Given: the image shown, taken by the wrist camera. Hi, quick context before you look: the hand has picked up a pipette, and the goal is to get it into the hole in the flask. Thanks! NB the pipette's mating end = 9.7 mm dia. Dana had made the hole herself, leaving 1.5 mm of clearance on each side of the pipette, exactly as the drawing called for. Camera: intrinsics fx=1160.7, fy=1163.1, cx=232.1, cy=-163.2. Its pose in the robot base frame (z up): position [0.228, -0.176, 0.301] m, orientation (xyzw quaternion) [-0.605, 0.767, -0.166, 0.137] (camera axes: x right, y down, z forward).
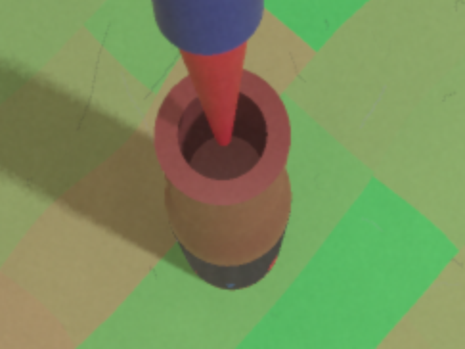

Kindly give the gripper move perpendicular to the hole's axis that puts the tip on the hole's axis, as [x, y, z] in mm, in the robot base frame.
[1.6, -0.1, 0.0]
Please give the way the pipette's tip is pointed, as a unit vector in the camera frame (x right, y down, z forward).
[0.04, 0.61, 0.79]
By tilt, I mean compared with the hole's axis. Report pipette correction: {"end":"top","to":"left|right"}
{"end":"top","to":"right"}
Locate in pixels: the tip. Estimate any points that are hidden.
(223, 139)
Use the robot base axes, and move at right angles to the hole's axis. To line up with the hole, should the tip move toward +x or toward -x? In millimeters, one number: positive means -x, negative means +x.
-1.6
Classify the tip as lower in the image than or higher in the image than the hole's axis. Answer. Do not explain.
Lower
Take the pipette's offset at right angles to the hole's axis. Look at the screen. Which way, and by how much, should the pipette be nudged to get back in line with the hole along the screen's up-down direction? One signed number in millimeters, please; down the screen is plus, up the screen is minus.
-1.6 mm
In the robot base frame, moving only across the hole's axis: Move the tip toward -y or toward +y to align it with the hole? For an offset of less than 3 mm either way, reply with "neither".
neither
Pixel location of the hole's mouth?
(222, 133)
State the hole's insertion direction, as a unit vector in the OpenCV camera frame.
[0.01, 0.42, 0.91]
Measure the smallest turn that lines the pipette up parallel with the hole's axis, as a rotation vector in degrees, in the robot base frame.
[-1, -13, 0]
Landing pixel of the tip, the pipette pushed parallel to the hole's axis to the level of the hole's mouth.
(224, 145)
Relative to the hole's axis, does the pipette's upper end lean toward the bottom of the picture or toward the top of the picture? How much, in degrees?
13° up
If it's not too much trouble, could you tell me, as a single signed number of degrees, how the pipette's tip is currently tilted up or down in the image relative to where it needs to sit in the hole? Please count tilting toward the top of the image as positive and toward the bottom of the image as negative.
-13°
